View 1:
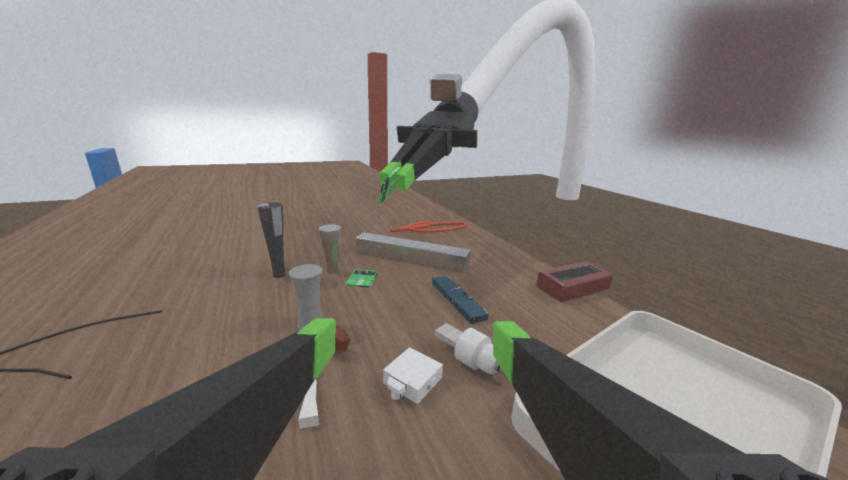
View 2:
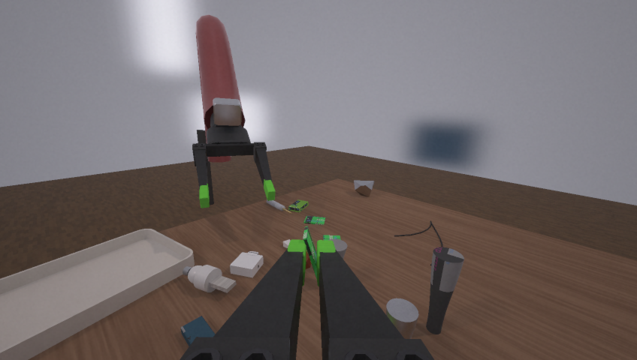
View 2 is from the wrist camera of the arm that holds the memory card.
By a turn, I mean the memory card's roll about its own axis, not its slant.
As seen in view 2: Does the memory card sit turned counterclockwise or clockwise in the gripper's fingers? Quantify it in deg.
19.8 degrees counterclockwise

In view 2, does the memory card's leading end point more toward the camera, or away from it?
Away
